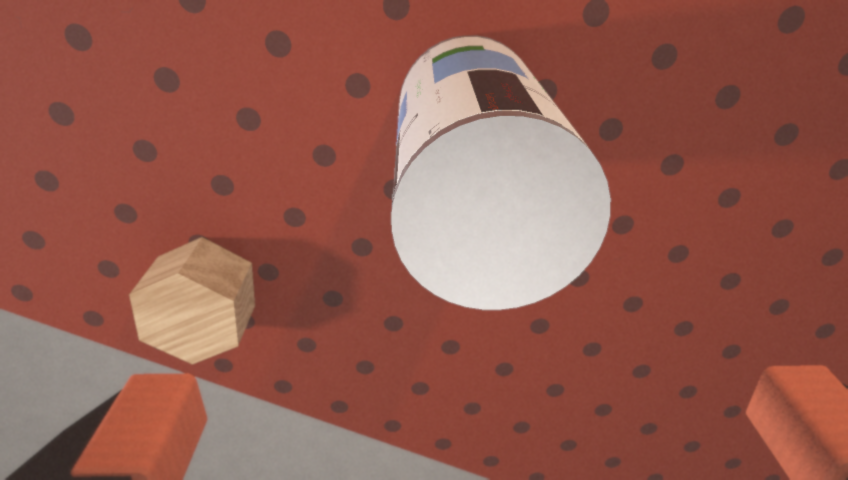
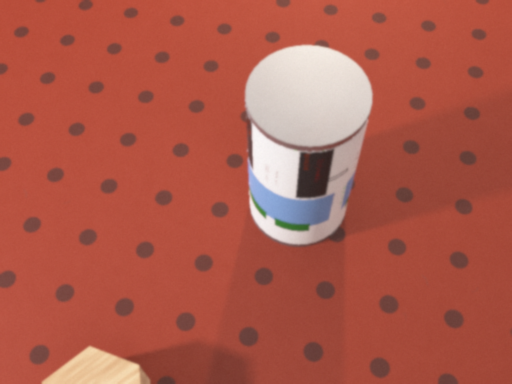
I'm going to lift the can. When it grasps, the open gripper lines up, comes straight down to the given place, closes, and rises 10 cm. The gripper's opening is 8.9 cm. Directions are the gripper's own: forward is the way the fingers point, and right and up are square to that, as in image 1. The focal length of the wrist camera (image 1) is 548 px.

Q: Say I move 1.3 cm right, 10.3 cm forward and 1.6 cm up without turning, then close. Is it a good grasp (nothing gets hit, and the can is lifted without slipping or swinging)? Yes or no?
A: No

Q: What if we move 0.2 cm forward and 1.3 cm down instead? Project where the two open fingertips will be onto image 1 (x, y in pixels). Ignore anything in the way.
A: [221, 442] and [726, 435]
